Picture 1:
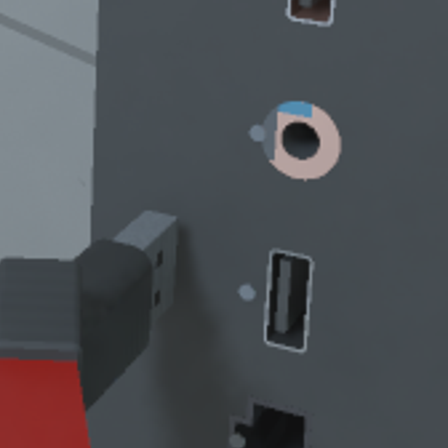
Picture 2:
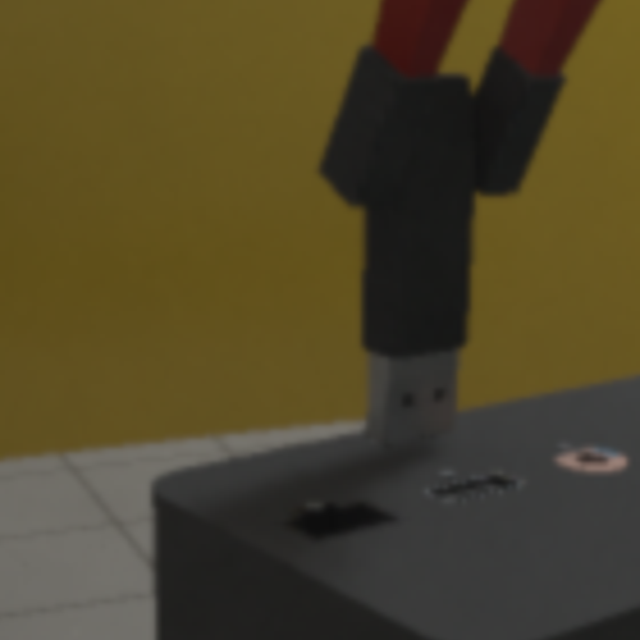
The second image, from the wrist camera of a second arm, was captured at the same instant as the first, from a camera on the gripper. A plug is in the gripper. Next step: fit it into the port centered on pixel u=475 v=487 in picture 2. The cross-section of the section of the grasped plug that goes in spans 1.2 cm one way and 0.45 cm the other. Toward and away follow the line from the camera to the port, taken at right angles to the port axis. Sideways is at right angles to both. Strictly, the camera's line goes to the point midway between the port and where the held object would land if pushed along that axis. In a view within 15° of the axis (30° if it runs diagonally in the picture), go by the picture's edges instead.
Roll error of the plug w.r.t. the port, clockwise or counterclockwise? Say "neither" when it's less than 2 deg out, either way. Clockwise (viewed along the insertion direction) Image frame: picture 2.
neither

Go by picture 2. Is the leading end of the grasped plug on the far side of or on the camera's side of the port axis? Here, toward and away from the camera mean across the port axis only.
far side

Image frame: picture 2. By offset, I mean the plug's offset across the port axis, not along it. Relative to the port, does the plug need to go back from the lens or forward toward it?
Forward toward the lens, 14.1 mm.
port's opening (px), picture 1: [288, 301]
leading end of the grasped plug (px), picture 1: [159, 256]
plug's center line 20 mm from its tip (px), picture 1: [90, 323]
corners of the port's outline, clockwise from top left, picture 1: [272, 251], [310, 259], [303, 350], [266, 341]
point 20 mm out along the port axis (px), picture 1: [230, 373]
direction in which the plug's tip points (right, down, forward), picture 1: [0.46, -0.26, 0.85]
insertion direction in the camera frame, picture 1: [0.46, -0.26, 0.85]
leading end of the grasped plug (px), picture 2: [411, 434]
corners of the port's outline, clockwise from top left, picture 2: [425, 491], [498, 474], [523, 484], [450, 502]
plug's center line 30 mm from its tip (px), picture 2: [419, 211]
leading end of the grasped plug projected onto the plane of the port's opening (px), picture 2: [410, 450]
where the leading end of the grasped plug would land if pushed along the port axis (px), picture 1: [166, 250]

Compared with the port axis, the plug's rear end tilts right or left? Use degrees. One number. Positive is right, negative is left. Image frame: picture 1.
0
